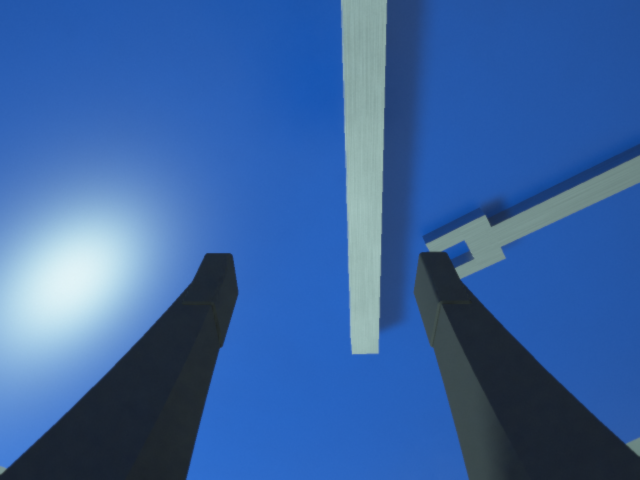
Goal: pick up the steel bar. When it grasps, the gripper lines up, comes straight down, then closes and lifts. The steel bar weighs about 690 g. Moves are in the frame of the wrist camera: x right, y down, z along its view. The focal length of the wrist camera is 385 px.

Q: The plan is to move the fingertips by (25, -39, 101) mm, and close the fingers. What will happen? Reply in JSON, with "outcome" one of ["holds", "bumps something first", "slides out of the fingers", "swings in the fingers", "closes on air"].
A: {"outcome": "holds"}

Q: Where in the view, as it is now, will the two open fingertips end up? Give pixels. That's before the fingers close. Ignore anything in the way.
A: (312, 196) and (416, 195)

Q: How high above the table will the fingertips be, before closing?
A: 6 mm

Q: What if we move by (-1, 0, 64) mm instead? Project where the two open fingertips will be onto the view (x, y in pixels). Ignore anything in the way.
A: (261, 263) and (384, 262)
